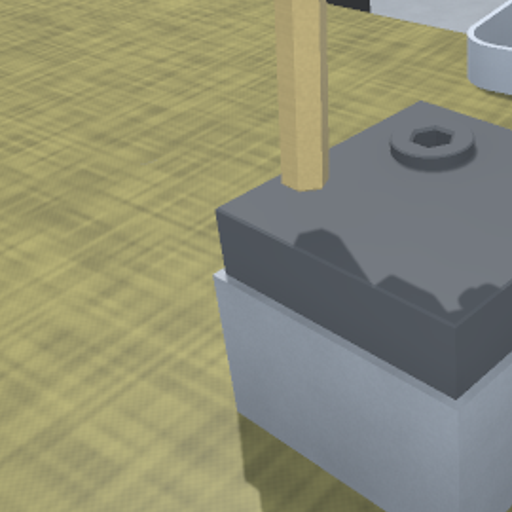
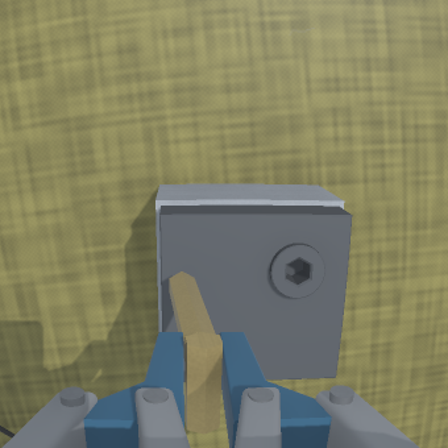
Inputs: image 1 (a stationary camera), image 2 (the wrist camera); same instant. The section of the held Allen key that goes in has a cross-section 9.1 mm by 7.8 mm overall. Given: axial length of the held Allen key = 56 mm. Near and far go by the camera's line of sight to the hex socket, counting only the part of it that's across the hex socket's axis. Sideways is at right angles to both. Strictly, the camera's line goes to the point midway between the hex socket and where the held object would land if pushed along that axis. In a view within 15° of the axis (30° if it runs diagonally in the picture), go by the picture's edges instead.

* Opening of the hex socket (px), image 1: (432, 136)
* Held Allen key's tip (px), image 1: (305, 183)
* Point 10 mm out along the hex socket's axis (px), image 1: (431, 94)
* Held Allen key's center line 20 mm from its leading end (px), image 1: (302, 81)
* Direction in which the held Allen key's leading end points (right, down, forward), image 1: [-0.03, 0.89, 0.46]
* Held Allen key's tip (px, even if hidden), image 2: (181, 284)
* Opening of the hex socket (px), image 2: (298, 272)
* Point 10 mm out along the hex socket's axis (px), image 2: (305, 282)
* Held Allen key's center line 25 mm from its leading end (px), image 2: (190, 314)
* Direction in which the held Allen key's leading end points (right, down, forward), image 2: [-0.09, -0.34, 0.94]
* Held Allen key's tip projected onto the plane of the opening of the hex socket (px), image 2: (181, 277)
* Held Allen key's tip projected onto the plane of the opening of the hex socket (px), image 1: (308, 212)

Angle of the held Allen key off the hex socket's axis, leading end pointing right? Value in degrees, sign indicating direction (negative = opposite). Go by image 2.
-5
